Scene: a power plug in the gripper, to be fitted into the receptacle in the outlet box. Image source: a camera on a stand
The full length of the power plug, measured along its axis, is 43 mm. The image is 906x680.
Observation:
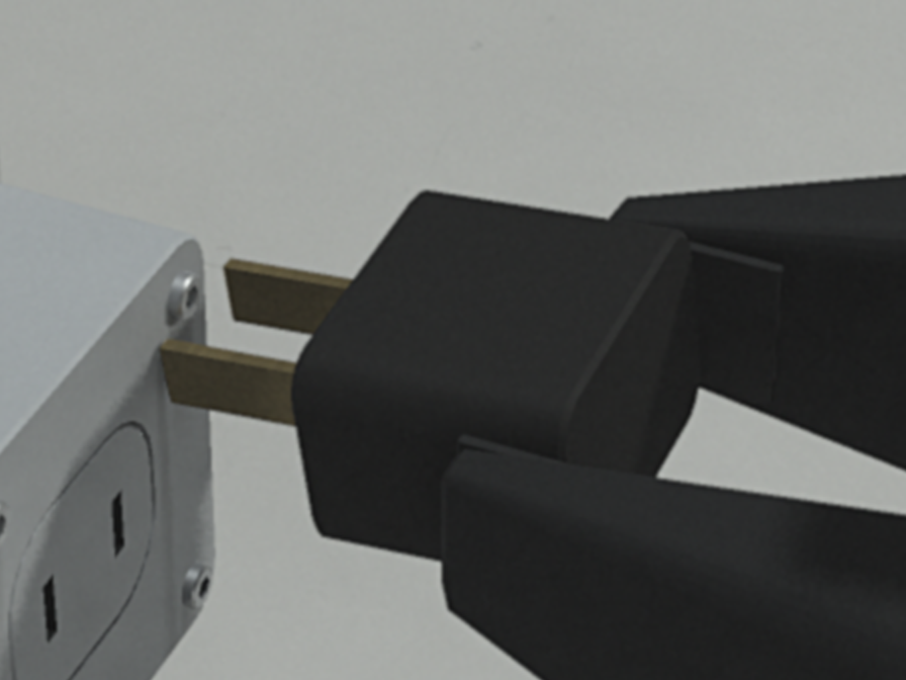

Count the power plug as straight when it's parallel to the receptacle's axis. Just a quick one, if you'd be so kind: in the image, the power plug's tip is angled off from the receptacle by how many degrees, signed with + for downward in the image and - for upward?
+4°
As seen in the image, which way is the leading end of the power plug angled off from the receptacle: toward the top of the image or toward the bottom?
bottom
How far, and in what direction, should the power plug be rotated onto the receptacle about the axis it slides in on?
3 degrees clockwise
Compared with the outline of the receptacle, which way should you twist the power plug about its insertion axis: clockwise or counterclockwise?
Twist it clockwise.
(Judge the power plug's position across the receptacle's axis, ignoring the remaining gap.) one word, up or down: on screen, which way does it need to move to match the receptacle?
down
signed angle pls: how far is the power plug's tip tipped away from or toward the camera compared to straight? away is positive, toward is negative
+5°
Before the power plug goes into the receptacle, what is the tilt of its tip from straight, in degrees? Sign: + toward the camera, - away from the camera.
-5°
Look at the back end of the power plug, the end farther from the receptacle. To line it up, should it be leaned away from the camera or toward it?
Away
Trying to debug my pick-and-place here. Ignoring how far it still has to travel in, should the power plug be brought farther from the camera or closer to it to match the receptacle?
Closer
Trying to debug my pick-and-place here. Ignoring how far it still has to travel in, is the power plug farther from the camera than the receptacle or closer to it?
Farther
